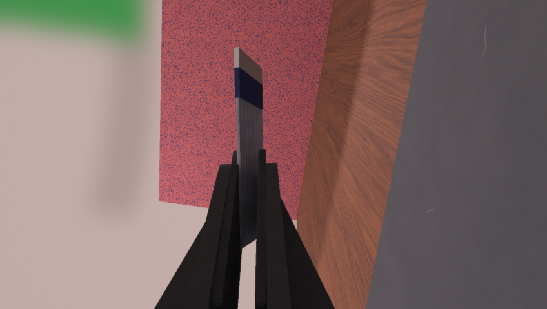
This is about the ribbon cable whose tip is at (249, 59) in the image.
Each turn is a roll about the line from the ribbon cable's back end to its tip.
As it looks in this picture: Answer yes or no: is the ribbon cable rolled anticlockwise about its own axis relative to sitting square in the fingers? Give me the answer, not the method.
Yes
